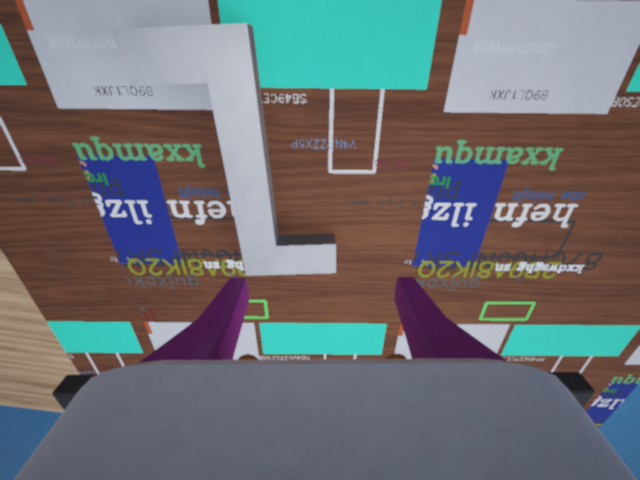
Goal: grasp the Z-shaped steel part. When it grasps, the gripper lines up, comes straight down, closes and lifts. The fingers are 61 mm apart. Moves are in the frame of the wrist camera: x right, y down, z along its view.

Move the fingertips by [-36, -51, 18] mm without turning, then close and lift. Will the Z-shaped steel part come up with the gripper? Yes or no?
Yes

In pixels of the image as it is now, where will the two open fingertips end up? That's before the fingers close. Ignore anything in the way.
[181, 175] and [309, 174]

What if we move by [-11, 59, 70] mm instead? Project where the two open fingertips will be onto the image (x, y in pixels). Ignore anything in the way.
[256, 362] and [350, 361]

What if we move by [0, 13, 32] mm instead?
[262, 303] and [379, 303]
